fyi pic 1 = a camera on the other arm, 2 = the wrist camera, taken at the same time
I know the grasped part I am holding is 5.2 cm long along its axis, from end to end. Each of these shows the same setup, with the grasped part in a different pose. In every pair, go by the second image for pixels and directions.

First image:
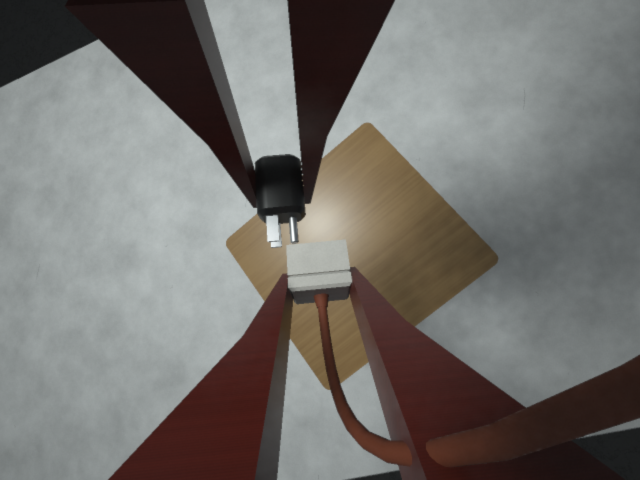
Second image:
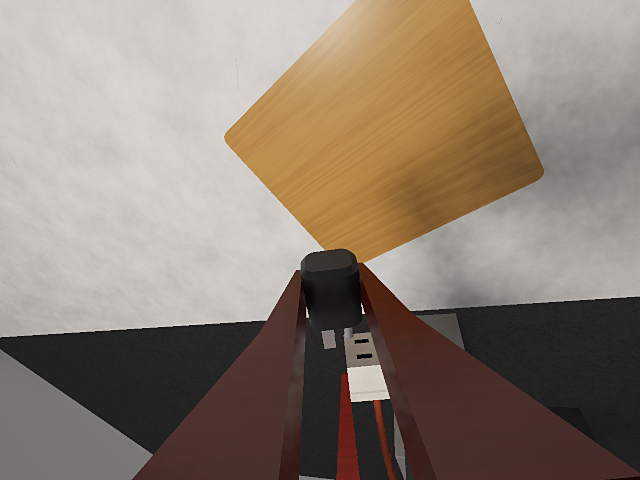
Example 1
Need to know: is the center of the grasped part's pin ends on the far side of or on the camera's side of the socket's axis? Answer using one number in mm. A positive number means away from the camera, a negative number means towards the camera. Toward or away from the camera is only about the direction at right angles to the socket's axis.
+0.2
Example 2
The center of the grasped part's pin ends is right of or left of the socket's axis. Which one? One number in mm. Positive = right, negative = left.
-18.0
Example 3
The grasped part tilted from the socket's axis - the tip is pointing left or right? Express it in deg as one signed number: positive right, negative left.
0
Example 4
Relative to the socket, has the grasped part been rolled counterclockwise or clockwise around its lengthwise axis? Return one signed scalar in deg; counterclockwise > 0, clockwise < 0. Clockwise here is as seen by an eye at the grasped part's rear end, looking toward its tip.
+2
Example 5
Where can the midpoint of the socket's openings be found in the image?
(372, 347)
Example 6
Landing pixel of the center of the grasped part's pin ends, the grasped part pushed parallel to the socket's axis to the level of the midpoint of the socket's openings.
(340, 349)
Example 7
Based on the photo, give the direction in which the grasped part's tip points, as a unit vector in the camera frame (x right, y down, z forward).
[0.13, 0.87, 0.47]

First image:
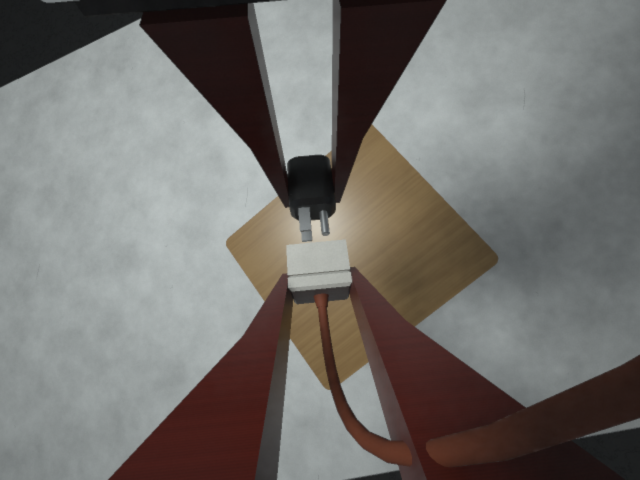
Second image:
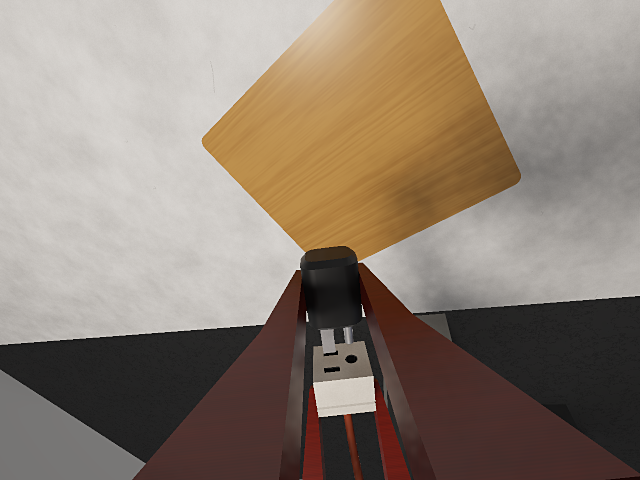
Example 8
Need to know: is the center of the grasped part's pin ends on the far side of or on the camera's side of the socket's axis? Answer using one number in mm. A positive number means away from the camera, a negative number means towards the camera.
0.0
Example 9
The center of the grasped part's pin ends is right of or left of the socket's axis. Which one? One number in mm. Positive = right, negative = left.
0.0
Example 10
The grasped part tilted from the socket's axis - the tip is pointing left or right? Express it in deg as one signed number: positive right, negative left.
0
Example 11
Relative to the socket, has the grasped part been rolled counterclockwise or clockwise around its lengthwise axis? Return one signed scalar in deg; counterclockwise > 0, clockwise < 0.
0
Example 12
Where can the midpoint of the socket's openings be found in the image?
(340, 360)
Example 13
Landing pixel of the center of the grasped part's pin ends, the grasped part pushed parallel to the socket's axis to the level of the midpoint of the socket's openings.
(340, 360)
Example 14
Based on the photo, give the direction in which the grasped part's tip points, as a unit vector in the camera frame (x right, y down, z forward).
[0.12, 0.95, 0.30]

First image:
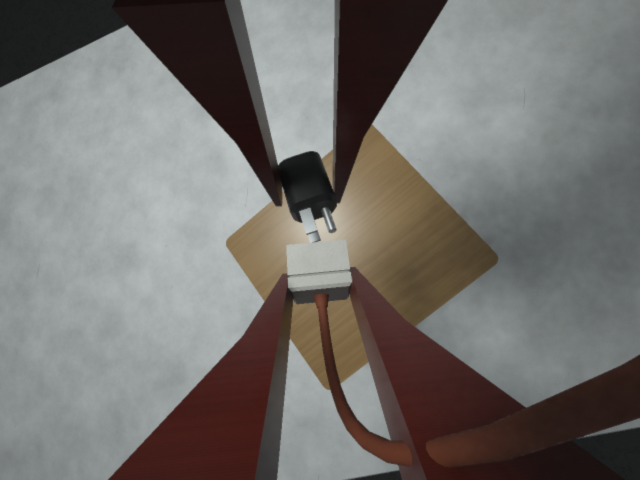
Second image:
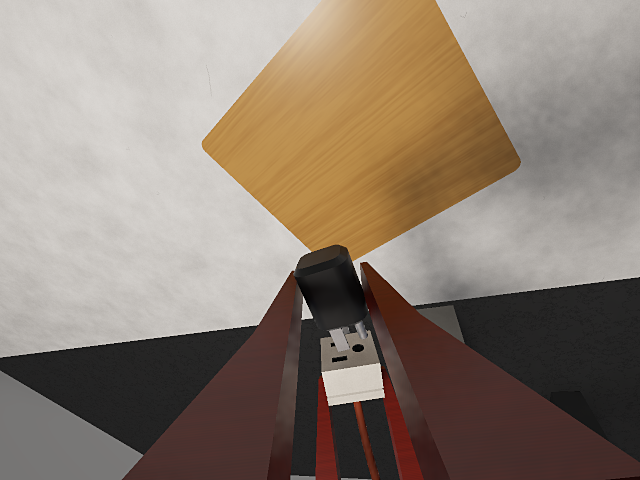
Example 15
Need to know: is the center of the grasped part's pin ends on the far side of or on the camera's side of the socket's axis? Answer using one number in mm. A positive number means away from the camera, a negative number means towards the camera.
-3.8
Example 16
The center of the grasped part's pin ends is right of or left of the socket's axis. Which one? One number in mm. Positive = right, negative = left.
+4.1
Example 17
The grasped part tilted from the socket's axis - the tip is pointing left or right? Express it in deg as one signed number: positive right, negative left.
+11
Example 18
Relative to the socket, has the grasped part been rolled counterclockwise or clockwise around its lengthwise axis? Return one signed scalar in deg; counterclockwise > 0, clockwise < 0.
-7
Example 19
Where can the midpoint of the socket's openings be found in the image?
(347, 349)
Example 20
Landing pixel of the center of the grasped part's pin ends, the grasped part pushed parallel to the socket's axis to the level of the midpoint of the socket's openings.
(355, 353)
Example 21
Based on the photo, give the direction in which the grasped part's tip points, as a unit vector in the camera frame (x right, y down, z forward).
[0.36, 0.88, 0.30]

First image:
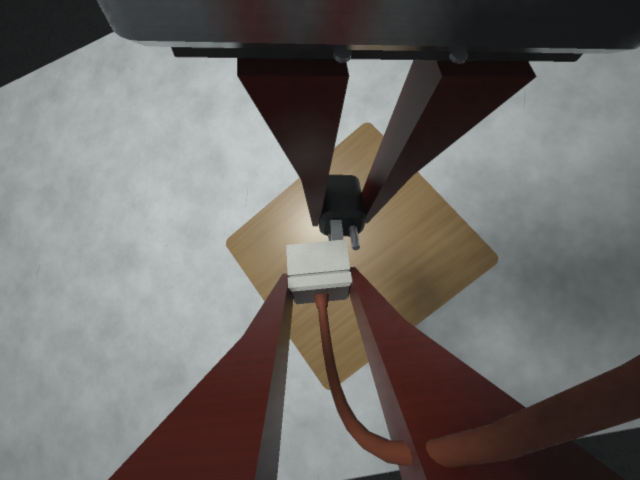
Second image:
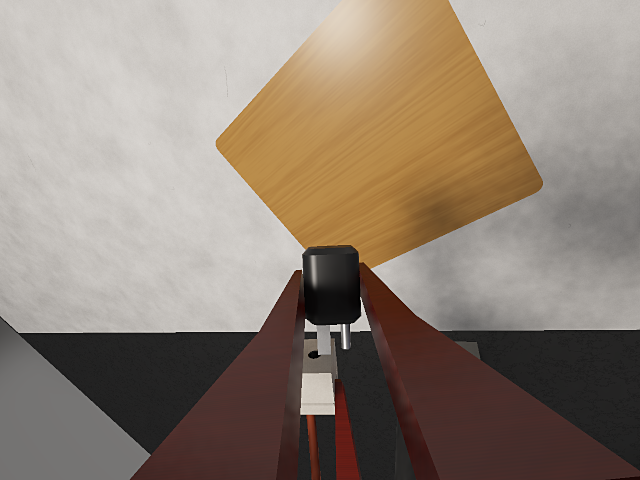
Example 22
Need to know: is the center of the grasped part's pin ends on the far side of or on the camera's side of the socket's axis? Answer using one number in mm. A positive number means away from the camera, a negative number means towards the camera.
-1.2
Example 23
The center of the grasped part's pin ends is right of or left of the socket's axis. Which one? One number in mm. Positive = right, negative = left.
+16.1
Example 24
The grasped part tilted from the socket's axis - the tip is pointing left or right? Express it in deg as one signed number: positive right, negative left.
-4
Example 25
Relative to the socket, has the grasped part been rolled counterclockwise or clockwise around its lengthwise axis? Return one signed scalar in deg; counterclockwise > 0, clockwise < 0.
+6
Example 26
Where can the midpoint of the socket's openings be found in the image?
(303, 354)
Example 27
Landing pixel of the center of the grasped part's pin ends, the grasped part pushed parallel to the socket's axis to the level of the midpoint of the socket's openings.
(334, 352)
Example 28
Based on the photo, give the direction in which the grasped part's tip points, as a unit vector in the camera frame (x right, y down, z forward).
[0.05, 1.00, 0.04]
